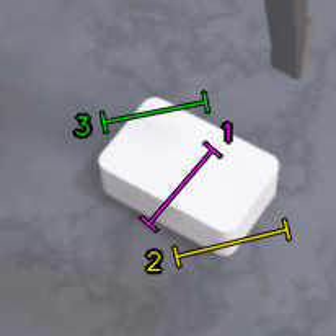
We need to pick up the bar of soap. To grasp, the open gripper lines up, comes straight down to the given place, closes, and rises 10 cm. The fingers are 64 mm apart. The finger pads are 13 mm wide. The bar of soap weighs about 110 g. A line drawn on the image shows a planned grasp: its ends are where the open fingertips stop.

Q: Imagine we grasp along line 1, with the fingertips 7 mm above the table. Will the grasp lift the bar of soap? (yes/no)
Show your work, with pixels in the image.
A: Open fingertips: (148, 223) and (212, 149)
Way in: a finger hits the bar of soap at (223, 135).
Answer: no
